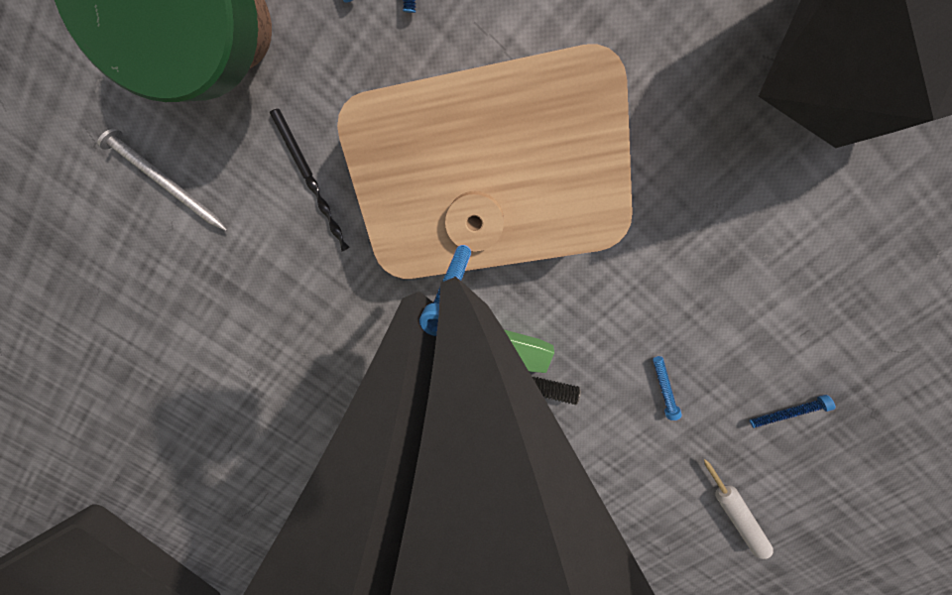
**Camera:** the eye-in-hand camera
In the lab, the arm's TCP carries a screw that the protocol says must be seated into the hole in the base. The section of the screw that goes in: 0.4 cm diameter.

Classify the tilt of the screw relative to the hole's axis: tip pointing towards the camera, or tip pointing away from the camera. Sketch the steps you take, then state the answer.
Tip at [463, 251]
30 mm back along its center line: [434, 324]
If it were straight, that would be at [448, 305]
The difference has a component of 23.8 px away from the camera
At about 4.49 px/mm, that's 23.8 / 4.49 = 5.3 mm
Its back end leans asin(5.3 / 30) = 10° that way, so its tip points towards the camera
Final answer: Towards

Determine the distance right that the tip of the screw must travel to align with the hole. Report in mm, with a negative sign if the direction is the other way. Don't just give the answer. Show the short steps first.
Tip at [463, 251], hole at [474, 223]
Gap along the axis ≈ 20.1 mm
Pushed straight in, it lands at [470, 227]
Its miss has a component of 2.5 px left
Scale that way ≈ 3.43 px/mm
Offset = 2.5 / 3.43 = 0.7 mm
Final answer: 0.7

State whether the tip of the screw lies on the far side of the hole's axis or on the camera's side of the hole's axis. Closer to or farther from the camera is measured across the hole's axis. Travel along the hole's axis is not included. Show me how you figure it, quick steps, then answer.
Tip at [463, 251], hole at [474, 223]
Gap along the axis ≈ 20.1 mm
Pushed straight in, it lands at [470, 227]
Its miss has a component of 5.1 px away from the camera
Scale that way ≈ 3.3 px/mm
Offset = 5.1 / 3.3 = 1.5 mm
Final answer: Far side

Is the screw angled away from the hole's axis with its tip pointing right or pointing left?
Right

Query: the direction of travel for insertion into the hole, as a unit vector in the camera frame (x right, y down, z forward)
[0.07, -0.44, 0.90]

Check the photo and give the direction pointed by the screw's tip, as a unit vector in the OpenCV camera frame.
[0.17, -0.57, 0.81]
